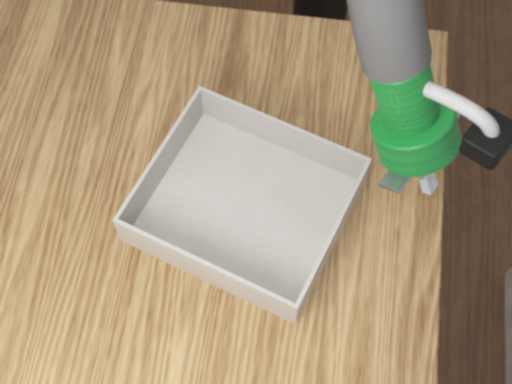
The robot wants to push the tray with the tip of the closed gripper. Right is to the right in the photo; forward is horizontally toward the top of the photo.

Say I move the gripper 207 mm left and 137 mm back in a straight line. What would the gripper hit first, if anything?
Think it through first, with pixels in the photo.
Path of the gripper's tip: (430, 188) to (229, 315)
Height above the table: 47 mm to 47 mm
After 118 mm, a finger hits the tray at (328, 245).
Answer: The tray
